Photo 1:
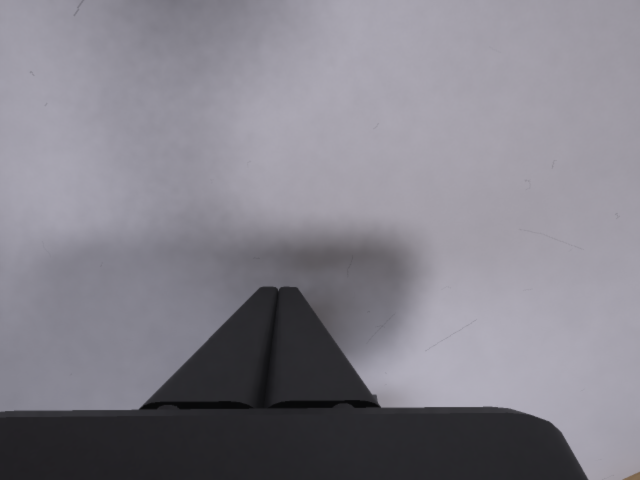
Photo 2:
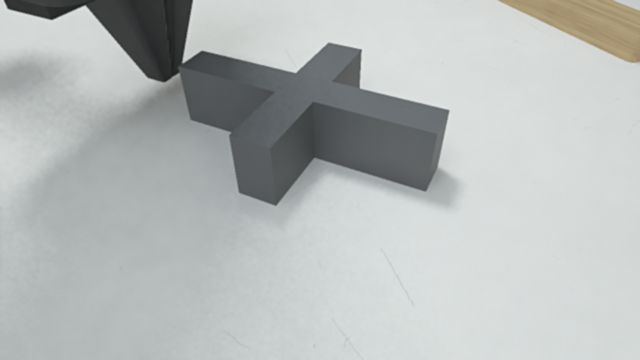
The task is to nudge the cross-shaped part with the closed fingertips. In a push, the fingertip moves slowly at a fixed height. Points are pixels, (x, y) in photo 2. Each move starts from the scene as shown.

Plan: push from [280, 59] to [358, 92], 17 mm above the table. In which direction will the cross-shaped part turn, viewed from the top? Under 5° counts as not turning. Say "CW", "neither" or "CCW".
CW

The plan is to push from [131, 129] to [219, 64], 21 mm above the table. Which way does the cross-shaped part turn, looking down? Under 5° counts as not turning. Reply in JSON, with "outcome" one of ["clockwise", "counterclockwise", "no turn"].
{"outcome": "clockwise"}

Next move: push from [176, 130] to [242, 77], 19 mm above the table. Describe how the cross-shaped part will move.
It slides, and turns clockwise by about 25° (seen from above).
